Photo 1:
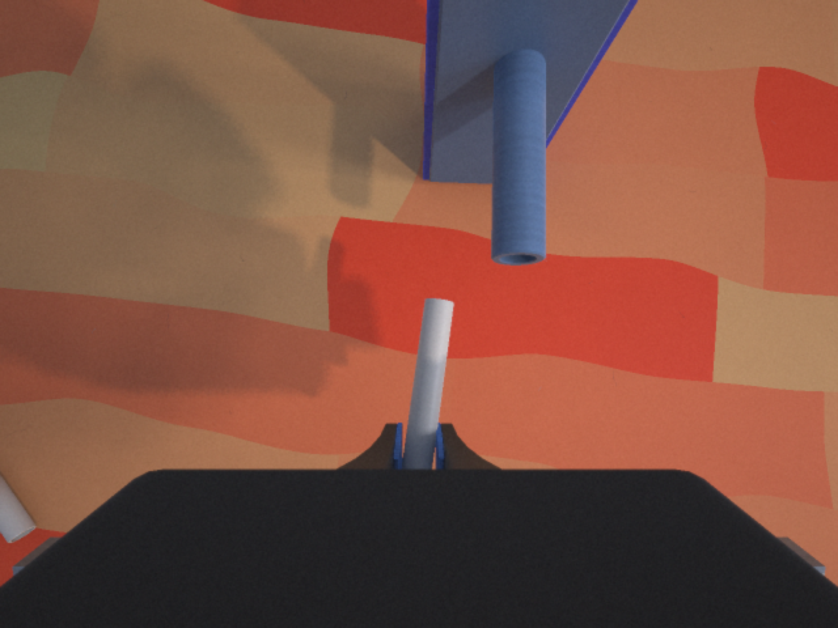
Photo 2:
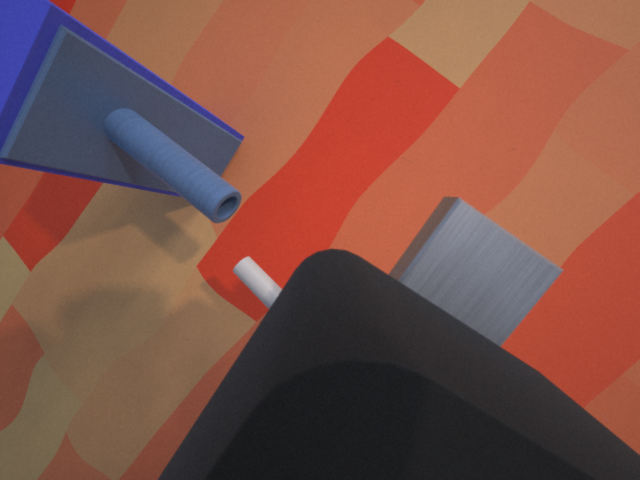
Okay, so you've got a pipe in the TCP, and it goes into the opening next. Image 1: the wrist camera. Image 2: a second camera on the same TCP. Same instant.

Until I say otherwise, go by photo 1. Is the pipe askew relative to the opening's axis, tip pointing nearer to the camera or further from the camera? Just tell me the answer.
further

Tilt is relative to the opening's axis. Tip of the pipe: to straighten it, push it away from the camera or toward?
Toward

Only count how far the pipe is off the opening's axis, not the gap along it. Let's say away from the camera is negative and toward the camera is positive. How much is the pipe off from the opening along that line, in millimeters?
-11.7 mm

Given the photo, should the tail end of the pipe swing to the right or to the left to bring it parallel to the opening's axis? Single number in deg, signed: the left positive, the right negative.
-6

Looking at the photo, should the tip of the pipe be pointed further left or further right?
It should be pointed further left.
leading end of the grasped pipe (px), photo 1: (439, 301)
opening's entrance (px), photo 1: (517, 259)
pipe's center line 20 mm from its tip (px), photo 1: (429, 376)
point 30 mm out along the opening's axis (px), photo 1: (516, 390)
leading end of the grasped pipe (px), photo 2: (241, 264)
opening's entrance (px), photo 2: (227, 207)
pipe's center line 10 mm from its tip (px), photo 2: (260, 283)
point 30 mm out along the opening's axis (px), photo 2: (303, 267)
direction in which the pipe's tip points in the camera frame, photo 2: [-0.72, -0.67, 0.18]
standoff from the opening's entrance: 8.4 mm
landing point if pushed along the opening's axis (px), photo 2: (224, 250)
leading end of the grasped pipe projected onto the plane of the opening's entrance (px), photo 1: (440, 270)
